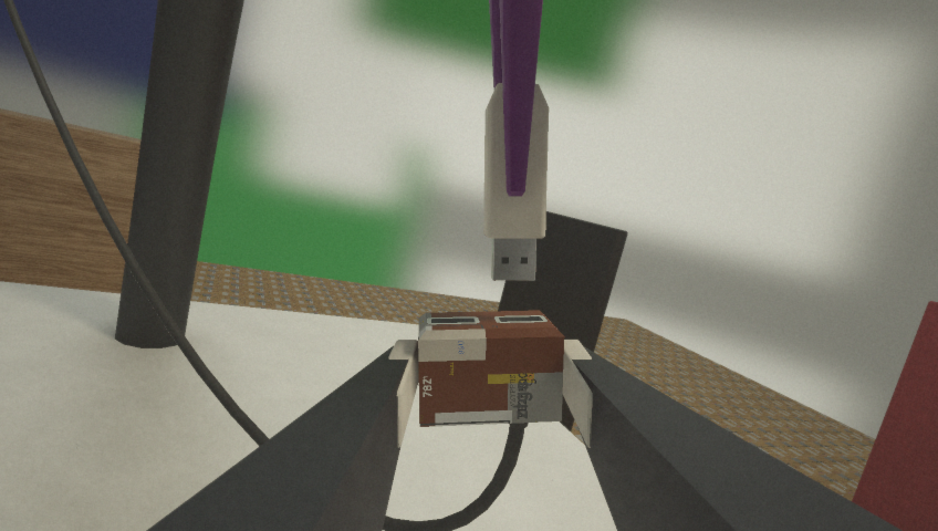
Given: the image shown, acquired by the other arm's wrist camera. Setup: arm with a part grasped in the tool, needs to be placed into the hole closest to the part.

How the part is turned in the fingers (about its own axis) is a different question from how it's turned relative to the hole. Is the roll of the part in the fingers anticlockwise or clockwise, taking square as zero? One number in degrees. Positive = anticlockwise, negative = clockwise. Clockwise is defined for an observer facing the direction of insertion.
0
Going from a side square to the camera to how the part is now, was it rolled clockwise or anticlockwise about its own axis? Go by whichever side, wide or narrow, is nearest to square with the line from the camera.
Anticlockwise
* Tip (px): x=513, y=279
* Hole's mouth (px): x=520, y=319
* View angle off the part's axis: 81°
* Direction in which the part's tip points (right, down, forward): [-0.01, 0.99, 0.13]
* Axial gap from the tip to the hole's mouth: 11.6 mm
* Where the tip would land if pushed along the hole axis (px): x=512, y=319
